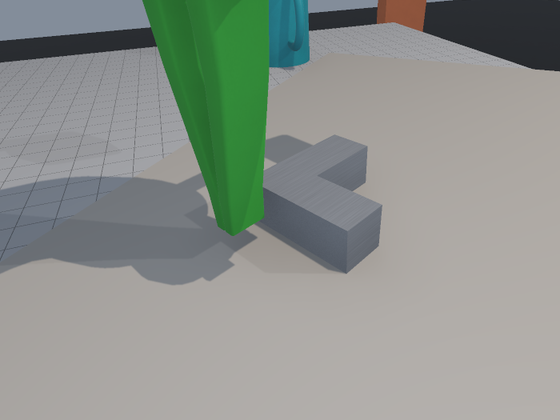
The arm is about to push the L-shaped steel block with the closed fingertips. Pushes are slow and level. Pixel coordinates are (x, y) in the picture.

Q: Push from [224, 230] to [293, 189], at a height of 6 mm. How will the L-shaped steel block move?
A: It slides, and turns clockwise by about 40° (seen from above).

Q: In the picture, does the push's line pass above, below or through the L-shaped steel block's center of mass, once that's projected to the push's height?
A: Above it

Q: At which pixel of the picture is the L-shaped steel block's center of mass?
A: [318, 194]
